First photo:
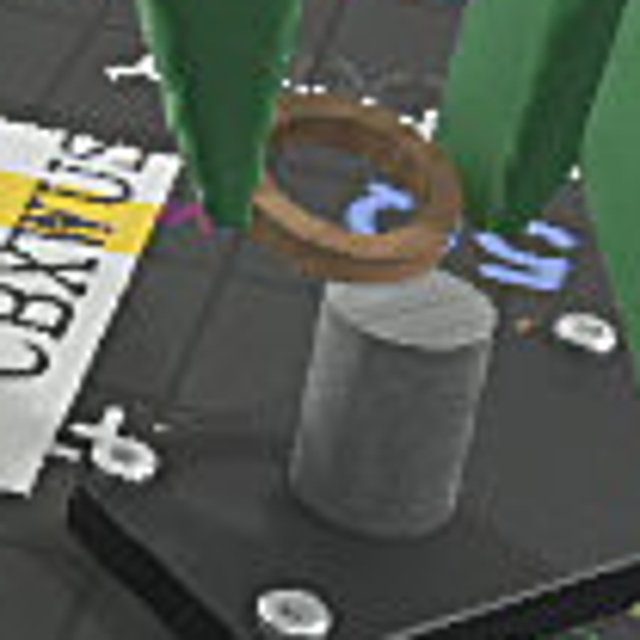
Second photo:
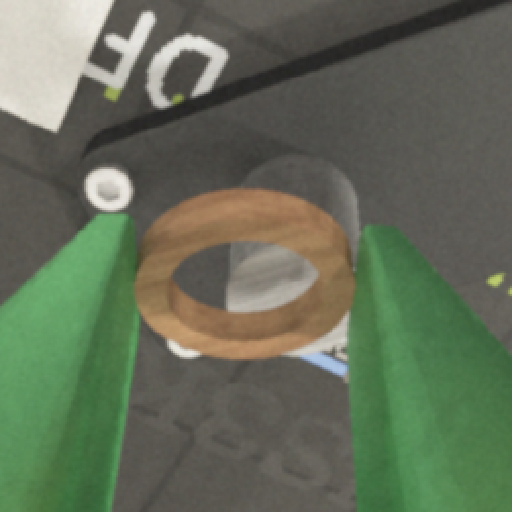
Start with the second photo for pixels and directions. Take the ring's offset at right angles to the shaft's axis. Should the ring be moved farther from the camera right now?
Yes
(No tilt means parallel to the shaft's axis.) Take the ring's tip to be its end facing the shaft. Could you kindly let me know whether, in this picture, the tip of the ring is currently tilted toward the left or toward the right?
The tip is tilted toward the left.
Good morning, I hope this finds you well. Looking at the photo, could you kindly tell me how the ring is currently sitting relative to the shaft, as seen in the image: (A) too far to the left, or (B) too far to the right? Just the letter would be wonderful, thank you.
A
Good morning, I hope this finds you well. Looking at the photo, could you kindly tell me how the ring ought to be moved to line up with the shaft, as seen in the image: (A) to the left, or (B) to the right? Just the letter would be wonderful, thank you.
B
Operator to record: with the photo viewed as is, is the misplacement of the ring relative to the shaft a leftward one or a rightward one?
Leftward
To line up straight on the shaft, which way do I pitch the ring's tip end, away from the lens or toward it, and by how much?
Away from the lens, 16°
